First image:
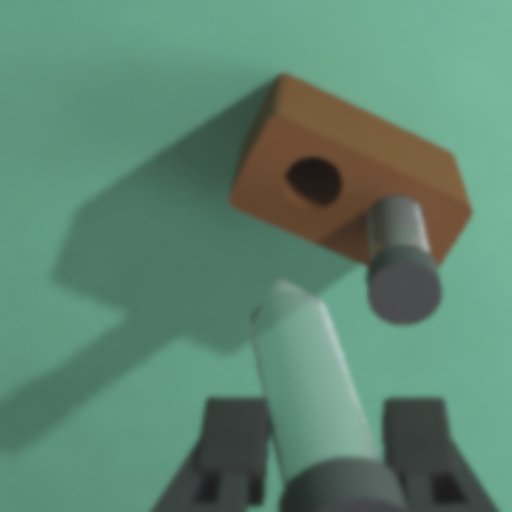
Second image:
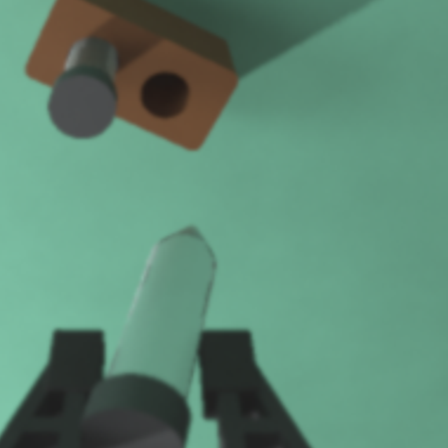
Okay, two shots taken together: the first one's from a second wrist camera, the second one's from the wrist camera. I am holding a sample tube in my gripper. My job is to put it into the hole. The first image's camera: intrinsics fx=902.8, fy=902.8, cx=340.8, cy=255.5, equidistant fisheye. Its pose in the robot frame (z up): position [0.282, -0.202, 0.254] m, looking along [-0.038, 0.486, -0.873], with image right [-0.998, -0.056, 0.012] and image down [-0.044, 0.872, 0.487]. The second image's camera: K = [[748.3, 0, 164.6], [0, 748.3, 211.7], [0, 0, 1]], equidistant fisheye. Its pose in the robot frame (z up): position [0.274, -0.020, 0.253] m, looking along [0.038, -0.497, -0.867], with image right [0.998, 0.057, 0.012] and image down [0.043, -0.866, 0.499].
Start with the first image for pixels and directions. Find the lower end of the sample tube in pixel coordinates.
(279, 287)

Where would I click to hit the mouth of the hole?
(312, 183)

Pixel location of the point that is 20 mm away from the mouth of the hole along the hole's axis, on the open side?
(311, 217)

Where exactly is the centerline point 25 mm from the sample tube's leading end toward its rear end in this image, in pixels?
(299, 362)

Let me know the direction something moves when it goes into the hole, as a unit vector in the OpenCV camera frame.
[-0.01, -0.49, 0.87]

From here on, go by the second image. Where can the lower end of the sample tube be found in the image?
(191, 232)

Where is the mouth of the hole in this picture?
(165, 95)

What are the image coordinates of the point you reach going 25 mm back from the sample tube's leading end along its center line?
(174, 294)

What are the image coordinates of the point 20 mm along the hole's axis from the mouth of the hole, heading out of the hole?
(166, 120)

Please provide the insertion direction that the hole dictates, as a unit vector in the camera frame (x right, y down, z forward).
[-0.01, -0.50, 0.87]

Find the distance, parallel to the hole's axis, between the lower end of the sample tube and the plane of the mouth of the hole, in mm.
67 mm

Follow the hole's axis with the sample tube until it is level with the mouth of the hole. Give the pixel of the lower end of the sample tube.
(182, 120)

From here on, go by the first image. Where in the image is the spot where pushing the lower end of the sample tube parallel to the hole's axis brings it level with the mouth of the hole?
(291, 154)

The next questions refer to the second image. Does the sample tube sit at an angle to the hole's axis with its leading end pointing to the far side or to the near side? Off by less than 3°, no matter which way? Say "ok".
ok

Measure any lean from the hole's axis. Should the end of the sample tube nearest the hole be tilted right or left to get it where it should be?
left

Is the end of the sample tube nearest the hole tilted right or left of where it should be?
right

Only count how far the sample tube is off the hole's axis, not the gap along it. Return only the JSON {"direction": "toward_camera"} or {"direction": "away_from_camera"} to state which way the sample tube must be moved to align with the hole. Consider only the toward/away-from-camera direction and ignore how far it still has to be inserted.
{"direction": "toward_camera"}
